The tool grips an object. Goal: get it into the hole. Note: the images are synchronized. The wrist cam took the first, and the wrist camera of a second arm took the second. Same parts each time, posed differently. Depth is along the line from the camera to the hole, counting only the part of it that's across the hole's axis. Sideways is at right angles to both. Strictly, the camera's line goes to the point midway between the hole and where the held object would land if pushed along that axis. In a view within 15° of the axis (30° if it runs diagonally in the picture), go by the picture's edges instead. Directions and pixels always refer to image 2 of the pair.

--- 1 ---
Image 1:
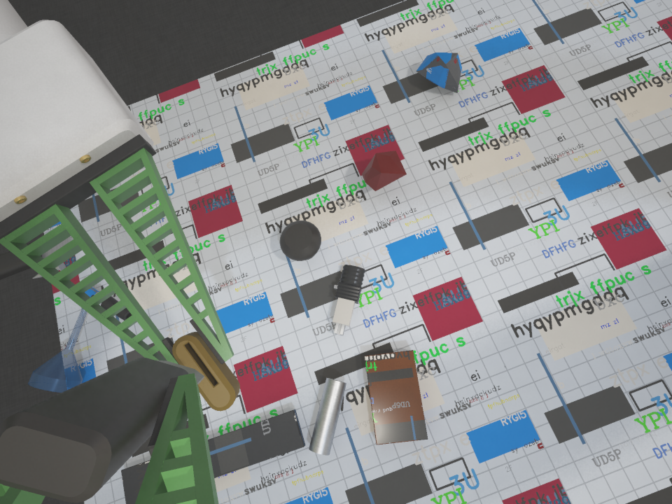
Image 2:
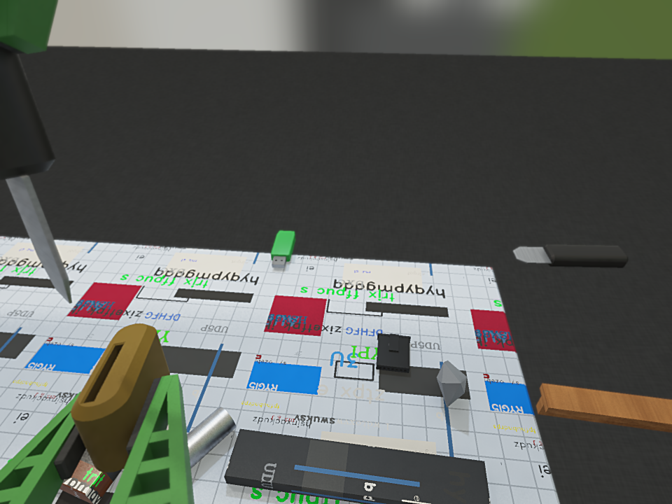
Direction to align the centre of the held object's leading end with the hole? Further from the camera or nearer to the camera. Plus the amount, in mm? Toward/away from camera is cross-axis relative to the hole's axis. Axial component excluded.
further, 4.3 mm
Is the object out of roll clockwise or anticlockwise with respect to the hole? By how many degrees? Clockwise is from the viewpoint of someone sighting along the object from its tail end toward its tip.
anticlockwise, 36°
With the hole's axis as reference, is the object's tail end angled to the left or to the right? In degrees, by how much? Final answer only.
0°
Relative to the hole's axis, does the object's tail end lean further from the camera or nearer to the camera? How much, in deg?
0°
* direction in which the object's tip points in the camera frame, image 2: [0.10, 0.92, 0.39]

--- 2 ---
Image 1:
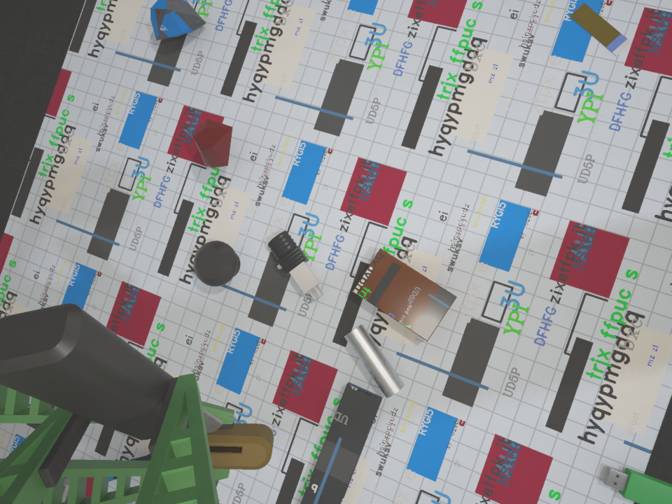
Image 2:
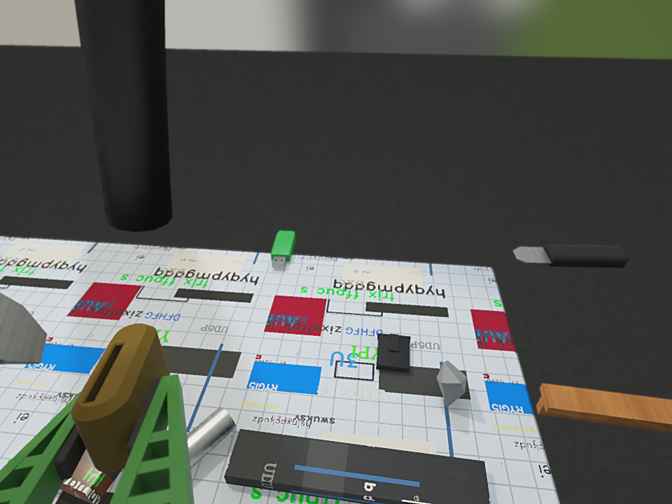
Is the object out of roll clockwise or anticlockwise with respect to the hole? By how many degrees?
anticlockwise, 14°
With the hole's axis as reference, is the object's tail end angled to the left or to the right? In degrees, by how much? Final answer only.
left, 31°
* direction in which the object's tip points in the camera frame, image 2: [0.51, 0.62, 0.59]
